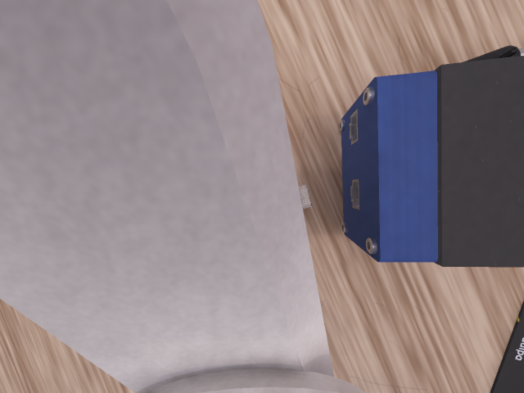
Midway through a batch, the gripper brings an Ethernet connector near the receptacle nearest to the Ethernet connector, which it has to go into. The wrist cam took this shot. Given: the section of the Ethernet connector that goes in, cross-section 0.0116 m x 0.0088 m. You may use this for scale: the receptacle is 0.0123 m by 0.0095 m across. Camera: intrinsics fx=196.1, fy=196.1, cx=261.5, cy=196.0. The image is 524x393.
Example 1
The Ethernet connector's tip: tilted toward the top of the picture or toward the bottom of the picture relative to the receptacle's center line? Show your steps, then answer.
Tip at [308, 195]
10 mm back along its center line: [290, 199]
If it were straight, that would be at [289, 196]
The difference has a component of 3.7 px toward the bottom of the picture
At about 1.85 px/mm, that's 3.7 / 1.85 = 2.0 mm
Its back end leans asin(2.0 / 10) = 12° that way, so its tip points toward the top of the picture
Answer: Up

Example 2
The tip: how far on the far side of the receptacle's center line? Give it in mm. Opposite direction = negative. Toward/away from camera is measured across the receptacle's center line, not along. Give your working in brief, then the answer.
Tip at [308, 195], receptacle at [355, 194]
Gap along the axis ≈ 22.4 mm
Pushed straight in, it lands at [352, 193]
Its miss has a component of 3.1 px to the far side
Scale that way ≈ 0.67 px/mm
Offset = 3.1 / 0.67 = 4.6 mm
Answer: 4.6

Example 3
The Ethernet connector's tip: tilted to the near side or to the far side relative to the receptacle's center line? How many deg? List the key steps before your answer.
If it were straight, the Ethernet connector would be seen about 84° from end-on
It's seen about 82° from end-on
Its back end leans 84 - 82 = 2° to the near side, so its tip points to the far side
Answer: Far side, 2°
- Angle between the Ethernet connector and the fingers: 90°
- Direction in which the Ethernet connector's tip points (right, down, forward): [0.97, -0.24, -0.09]
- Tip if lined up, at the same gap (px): [309, 195]
